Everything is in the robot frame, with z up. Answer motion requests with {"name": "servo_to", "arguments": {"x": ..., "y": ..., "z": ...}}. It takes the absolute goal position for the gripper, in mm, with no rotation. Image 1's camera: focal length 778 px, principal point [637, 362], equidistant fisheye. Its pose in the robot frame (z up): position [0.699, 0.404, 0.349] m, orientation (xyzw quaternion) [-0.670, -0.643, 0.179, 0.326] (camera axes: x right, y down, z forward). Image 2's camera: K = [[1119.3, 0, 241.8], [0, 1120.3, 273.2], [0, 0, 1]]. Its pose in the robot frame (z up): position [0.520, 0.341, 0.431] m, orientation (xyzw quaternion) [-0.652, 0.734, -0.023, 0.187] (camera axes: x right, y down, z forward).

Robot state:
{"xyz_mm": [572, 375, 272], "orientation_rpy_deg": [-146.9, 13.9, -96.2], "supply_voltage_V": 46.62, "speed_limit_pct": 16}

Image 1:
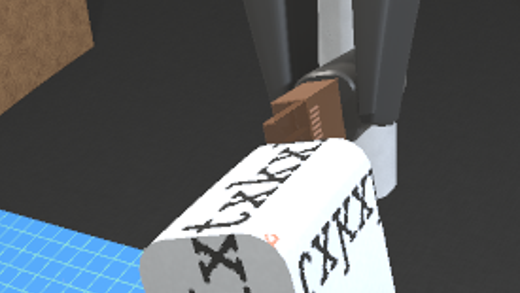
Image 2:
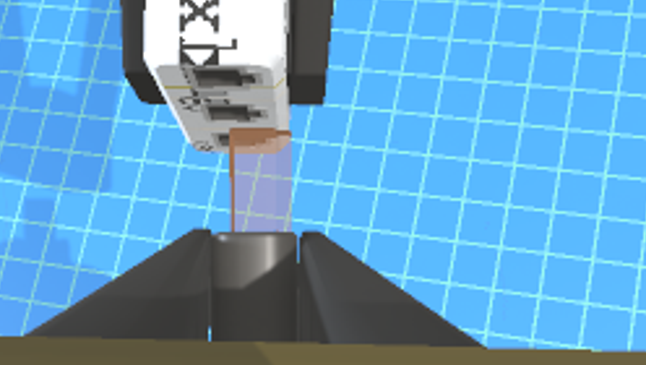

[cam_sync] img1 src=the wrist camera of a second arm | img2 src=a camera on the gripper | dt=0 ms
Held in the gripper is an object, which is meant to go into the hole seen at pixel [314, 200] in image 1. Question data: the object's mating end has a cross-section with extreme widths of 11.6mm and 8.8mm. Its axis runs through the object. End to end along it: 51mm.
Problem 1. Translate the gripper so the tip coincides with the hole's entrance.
{"name": "servo_to", "arguments": {"x": 584, "y": 381, "z": 268}}
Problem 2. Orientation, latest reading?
[-146.9, 13.9, -96.2]
